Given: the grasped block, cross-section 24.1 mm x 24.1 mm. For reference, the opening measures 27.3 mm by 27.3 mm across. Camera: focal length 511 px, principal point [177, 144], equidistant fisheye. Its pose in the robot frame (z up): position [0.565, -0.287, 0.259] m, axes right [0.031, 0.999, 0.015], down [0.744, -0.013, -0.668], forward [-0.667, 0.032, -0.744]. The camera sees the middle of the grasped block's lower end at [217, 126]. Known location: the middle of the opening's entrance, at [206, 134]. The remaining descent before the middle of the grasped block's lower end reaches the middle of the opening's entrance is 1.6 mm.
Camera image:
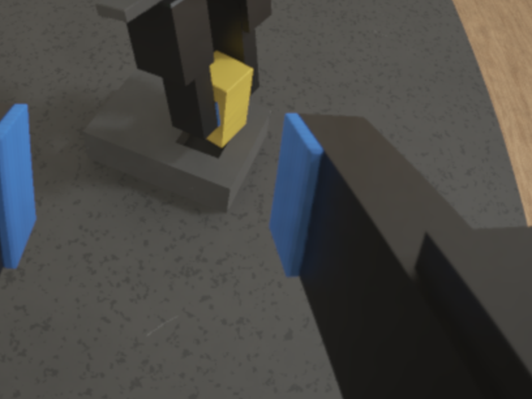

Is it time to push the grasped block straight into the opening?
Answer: Not yet. Turn the grasped block 13.2 deg counterclockwise, as seen from its back end. Shift the grasped block 5.8 mm left and 6.4 mm toward the camera. Then push it straight in.

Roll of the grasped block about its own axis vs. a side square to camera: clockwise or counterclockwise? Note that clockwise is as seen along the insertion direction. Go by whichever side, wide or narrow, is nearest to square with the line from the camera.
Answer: clockwise

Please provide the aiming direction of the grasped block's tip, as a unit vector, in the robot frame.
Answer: [-0.02, 0.02, -1.00]

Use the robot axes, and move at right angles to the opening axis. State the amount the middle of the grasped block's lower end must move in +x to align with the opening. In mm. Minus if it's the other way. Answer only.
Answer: 5.5

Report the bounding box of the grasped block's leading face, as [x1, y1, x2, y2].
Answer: [189, 106, 244, 147]

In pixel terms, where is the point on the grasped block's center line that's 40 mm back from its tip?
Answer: [221, 75]

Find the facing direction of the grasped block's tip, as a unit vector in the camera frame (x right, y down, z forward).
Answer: [0.00, 0.65, 0.76]

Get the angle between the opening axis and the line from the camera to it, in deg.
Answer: 43.1 deg

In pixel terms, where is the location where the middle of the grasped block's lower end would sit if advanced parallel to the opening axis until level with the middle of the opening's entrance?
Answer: [216, 127]

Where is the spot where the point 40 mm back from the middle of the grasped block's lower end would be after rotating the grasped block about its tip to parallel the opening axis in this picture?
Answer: [222, 74]

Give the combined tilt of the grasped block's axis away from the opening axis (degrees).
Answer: 1.6 deg
